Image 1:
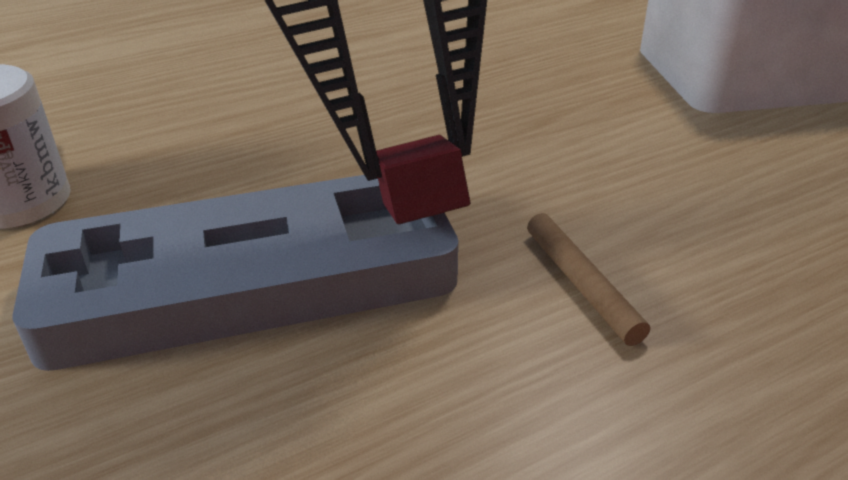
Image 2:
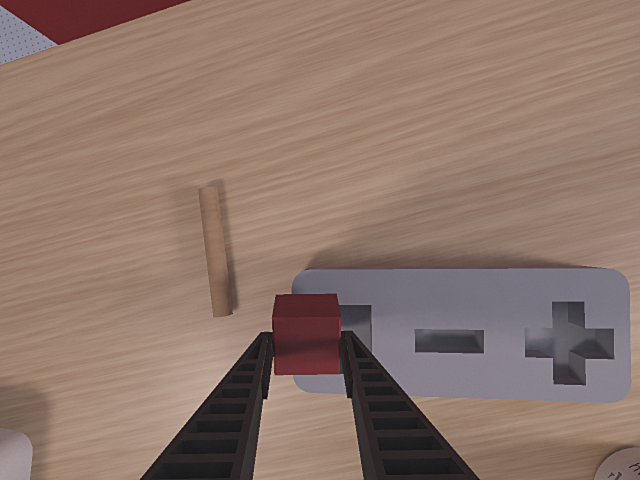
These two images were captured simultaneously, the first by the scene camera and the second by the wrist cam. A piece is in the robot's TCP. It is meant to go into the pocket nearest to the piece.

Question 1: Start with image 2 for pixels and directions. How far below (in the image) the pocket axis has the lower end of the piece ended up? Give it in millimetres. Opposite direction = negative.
-11.2
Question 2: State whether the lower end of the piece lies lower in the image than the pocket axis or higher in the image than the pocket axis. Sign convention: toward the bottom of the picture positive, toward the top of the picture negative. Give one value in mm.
-11.2
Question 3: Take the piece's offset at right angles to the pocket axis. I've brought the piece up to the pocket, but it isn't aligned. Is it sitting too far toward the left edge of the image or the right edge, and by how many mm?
The left edge, 15.2 mm
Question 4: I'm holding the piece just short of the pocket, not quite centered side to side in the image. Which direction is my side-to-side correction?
Rightward.
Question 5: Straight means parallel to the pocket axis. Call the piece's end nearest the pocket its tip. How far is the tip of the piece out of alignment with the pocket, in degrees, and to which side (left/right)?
7 degrees, left
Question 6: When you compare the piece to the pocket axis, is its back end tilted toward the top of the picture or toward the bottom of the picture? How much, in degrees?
down, 18 deg
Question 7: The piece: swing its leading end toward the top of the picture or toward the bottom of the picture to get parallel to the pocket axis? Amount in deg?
down, 18 deg
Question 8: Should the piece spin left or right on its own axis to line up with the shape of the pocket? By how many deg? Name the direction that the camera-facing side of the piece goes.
left, 1 deg
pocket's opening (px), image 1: (383, 209)
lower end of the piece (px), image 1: (426, 205)
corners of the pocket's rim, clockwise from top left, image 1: (333, 192), (414, 180), (437, 226), (349, 241)
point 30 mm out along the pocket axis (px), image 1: (380, 145)
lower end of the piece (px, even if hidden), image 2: (306, 319)
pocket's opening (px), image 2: (337, 339)
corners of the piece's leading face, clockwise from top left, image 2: (277, 295), (334, 294), (333, 343), (279, 343)
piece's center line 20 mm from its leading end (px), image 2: (306, 343)
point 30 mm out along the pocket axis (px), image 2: (335, 358)
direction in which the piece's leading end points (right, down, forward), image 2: [-0.01, -0.31, 0.95]
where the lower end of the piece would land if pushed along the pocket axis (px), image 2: (307, 317)
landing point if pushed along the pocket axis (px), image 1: (426, 218)
